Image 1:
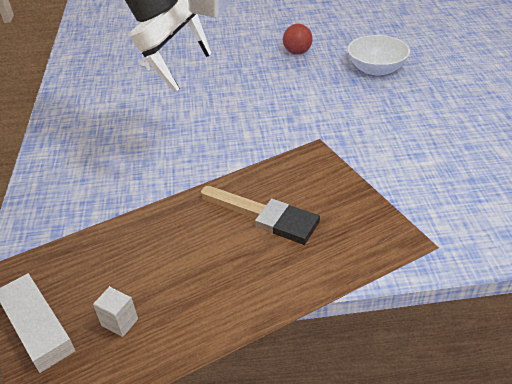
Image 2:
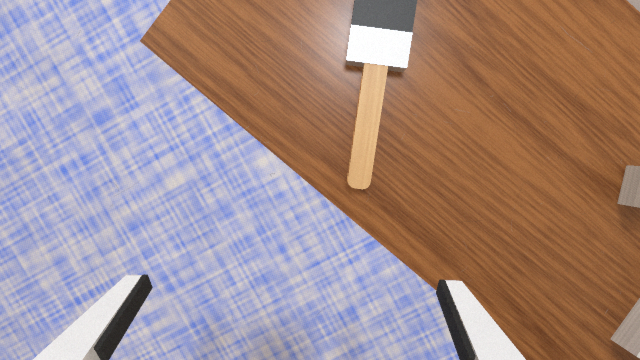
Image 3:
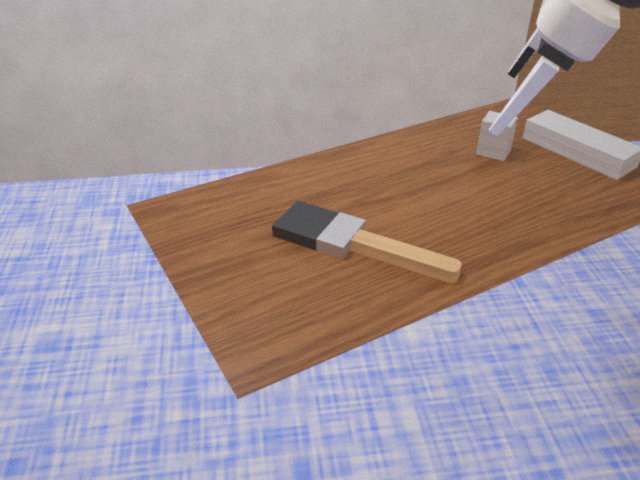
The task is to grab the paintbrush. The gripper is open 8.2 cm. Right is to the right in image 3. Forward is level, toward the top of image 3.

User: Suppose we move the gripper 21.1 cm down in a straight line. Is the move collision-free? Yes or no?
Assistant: No
